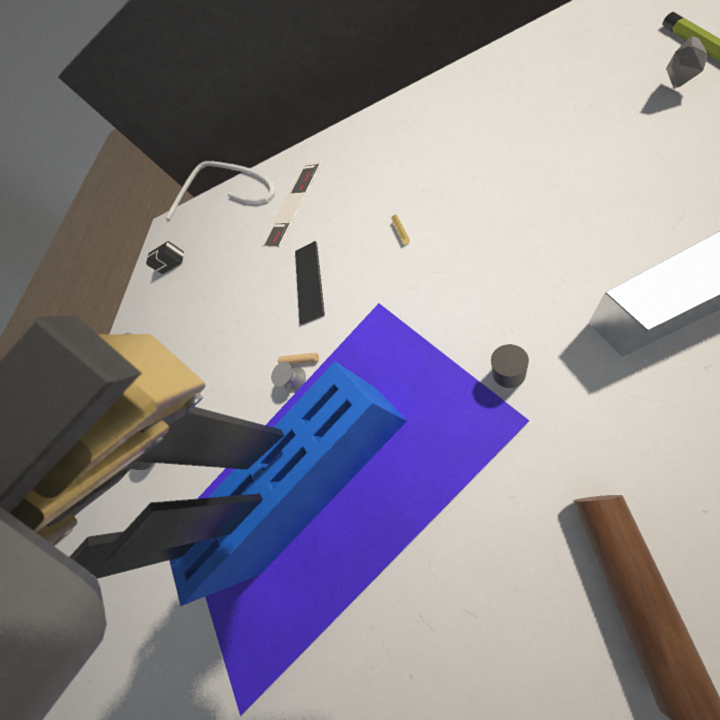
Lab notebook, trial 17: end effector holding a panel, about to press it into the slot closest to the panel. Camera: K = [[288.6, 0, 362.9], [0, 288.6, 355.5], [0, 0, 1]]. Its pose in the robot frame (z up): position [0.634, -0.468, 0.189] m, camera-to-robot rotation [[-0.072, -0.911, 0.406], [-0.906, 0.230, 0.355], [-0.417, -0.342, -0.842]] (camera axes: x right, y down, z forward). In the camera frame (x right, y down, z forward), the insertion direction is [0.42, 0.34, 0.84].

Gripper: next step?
Swing the panel's back end 2° toward the bottom of the picture, pivoting on its tip. Roll it 4° anticlockwise, as seen from its back end. Shift the panel 1 mm toward the top of the picture and 3 mm further from the camera. Then slide it straight in.
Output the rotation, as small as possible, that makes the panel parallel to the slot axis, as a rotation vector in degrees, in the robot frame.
[-1, -2, 0]
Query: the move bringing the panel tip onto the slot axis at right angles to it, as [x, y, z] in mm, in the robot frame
[1.2, 3.2, 0.0]
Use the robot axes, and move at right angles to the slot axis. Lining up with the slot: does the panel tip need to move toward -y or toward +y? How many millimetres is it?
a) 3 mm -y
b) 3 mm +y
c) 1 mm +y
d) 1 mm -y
b
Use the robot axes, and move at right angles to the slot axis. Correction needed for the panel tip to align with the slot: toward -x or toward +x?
+x
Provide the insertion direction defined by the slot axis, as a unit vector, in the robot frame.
[0.00, 0.00, -1.00]
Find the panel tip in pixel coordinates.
(264, 449)
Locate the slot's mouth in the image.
(276, 449)
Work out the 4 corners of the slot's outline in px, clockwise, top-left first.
(291, 429), (295, 435), (262, 470), (259, 463)
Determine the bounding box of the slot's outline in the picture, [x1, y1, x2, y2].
[259, 429, 295, 470]
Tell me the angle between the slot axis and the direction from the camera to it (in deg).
41
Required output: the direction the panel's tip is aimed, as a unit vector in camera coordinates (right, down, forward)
[0.41, 0.38, 0.83]
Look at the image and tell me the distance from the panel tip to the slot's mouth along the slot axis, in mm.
13
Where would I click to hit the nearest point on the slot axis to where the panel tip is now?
(259, 447)
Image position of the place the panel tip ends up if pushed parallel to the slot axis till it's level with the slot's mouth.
(281, 451)
